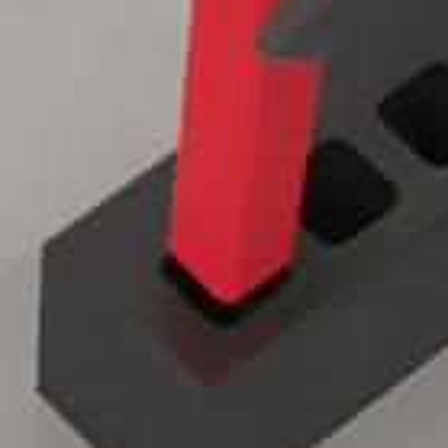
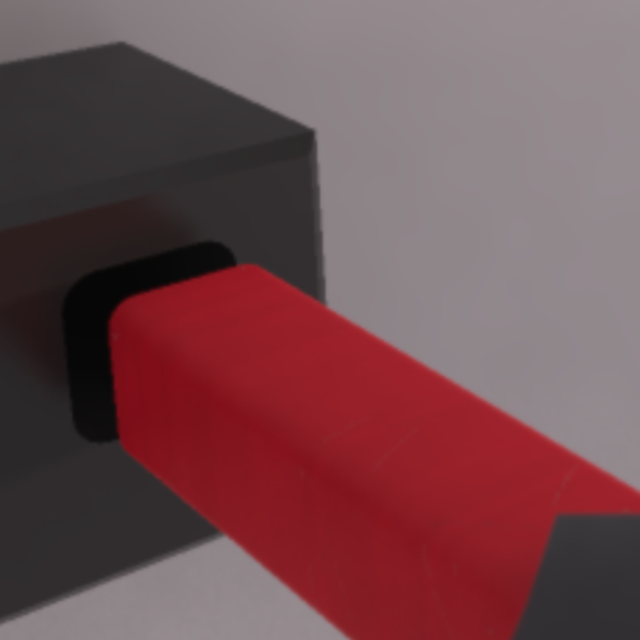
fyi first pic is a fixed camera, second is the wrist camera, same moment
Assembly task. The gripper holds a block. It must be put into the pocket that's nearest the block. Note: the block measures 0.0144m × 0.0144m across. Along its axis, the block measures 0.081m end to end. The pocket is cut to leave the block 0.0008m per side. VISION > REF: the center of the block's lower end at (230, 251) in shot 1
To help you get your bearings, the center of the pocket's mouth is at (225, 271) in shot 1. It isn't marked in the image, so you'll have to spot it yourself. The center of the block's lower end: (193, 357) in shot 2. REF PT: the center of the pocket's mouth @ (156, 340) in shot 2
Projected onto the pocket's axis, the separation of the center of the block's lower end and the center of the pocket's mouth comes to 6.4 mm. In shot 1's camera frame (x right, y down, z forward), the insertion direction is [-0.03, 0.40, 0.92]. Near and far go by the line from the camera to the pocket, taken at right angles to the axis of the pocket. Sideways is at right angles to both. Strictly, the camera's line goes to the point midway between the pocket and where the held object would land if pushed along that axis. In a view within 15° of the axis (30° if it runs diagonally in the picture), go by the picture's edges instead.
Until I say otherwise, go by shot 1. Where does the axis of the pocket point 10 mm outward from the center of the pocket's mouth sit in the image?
(230, 233)
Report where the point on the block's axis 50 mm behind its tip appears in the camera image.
(255, 42)
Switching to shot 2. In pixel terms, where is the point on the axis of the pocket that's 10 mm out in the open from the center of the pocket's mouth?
(209, 379)
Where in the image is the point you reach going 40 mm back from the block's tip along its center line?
(465, 549)
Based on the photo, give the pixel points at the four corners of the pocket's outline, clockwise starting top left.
(57, 280), (234, 232), (246, 395), (76, 453)
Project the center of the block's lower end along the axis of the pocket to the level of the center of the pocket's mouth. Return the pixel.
(160, 333)
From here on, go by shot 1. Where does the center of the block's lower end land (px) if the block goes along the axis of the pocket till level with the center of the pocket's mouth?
(226, 275)
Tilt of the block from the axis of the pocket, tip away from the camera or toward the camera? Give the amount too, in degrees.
0°
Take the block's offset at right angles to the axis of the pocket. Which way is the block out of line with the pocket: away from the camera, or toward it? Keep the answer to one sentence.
It is out of line toward the camera.
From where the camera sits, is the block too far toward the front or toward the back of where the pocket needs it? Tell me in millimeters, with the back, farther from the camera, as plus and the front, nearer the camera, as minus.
-0.7 mm
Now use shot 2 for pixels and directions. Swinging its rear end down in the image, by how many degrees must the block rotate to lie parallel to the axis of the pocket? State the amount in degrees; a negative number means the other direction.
0
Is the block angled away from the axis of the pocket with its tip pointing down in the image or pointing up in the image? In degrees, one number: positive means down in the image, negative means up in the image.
0
